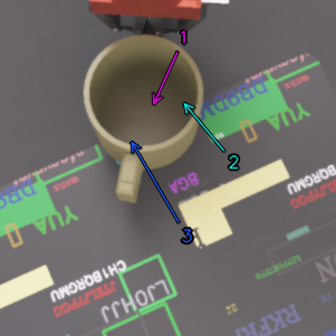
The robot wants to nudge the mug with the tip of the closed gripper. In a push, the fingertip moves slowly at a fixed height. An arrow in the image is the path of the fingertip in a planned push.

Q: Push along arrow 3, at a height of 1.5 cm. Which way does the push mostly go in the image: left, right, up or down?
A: up

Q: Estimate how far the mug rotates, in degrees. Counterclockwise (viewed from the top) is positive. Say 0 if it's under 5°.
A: -44
